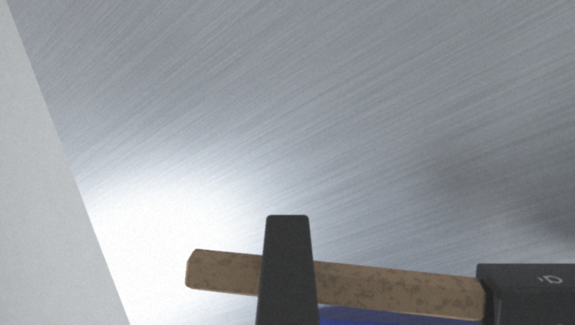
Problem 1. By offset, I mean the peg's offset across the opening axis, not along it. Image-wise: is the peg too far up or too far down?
Too far up
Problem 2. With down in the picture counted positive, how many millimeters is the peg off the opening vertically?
-1.0 mm
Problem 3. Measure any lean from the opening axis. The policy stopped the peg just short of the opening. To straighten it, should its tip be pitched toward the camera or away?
Its tip should be pitched away from the camera.
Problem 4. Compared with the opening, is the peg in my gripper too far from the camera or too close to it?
It's too far from the camera.
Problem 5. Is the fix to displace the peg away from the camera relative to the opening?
No
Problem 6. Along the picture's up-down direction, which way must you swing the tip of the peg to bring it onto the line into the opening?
Upward
